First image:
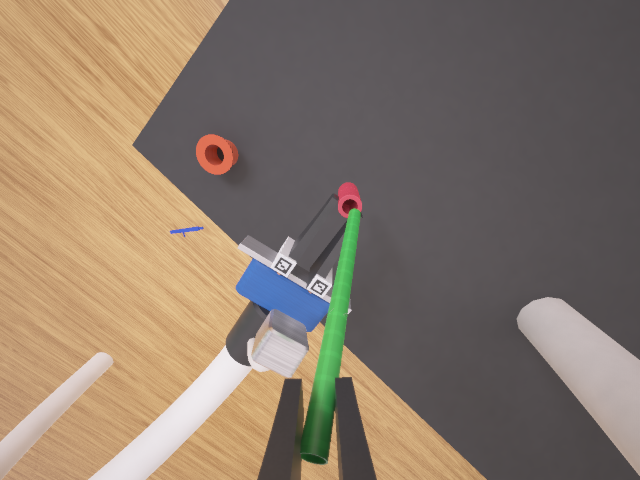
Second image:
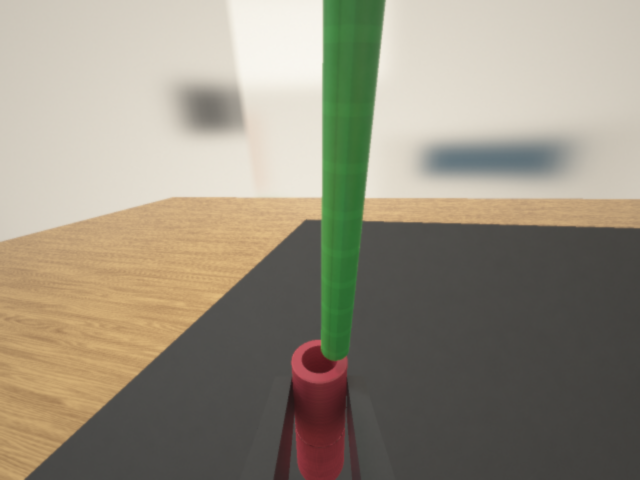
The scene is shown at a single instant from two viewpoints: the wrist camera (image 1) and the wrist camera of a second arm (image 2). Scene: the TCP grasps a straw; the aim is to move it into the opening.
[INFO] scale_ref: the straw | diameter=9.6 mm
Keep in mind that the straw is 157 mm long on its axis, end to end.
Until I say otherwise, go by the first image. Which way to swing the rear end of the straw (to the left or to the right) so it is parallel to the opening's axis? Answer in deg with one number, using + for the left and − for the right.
-9

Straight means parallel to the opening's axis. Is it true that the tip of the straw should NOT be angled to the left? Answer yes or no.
no

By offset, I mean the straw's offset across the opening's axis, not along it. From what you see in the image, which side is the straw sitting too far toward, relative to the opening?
The right

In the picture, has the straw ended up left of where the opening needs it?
No

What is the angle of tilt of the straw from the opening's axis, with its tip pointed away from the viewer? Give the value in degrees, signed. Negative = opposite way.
-10

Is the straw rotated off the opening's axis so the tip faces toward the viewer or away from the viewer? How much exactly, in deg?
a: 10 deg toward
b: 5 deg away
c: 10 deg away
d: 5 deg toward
a

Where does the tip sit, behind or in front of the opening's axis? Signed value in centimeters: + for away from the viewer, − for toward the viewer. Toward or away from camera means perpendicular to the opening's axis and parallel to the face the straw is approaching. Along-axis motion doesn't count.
0.47

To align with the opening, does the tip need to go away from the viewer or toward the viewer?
Toward

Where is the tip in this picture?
(354, 213)

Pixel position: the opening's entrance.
(349, 206)

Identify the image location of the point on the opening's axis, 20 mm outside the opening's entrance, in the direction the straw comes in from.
(350, 214)

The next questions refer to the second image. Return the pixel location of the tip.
(335, 347)

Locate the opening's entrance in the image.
(319, 358)

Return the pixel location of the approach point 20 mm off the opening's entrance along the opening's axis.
(319, 311)

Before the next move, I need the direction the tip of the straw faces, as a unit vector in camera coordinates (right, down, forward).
[0.00, 0.83, 0.56]

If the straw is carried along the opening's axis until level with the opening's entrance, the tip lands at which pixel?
(334, 361)

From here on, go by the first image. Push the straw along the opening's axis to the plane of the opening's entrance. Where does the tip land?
(354, 211)

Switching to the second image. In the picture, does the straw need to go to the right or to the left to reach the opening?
It needs to go to the left.

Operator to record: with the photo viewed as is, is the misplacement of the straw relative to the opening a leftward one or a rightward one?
Rightward
